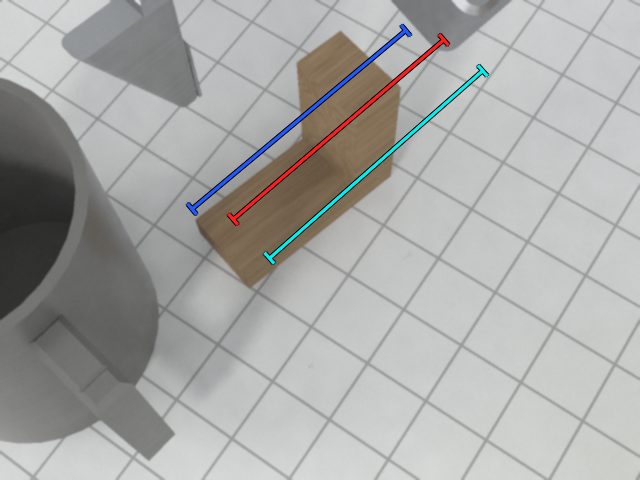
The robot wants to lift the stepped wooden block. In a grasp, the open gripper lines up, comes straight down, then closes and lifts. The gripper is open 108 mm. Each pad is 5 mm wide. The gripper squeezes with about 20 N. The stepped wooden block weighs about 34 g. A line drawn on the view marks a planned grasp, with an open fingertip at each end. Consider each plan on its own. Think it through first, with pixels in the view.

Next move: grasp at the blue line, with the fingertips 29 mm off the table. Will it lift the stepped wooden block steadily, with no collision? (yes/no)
Open fingertips: (192, 208) and (405, 30)
Way in: a finger hits the mug at (77, 149).
Answer: no

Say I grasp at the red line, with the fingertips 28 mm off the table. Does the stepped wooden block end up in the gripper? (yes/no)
Open fingertips: (233, 219) and (443, 39)
Way in: clear.
The fingers overlap it by 36 mm from their tips.
Width at the pads: 19 mm
Once gripped, the pads press on it head-on.
Weight: about 34 g
Center of mass: (321, 155), 13 mm horizontally from the middle of where it's gripped
The pads can hold that.
Answer: yes
